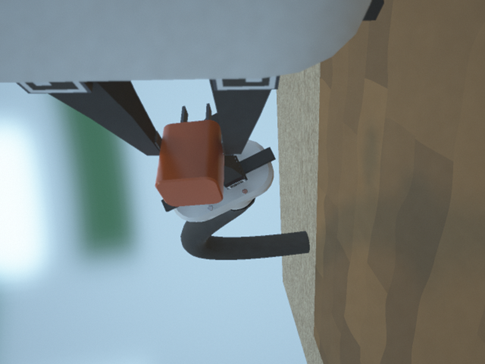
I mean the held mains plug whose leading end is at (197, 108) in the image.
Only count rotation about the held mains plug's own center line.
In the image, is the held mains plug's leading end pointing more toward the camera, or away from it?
away
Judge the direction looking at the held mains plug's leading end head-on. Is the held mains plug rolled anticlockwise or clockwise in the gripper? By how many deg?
clockwise, 7°
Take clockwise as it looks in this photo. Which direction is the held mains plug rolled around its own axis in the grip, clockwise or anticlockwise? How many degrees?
anticlockwise, 7°
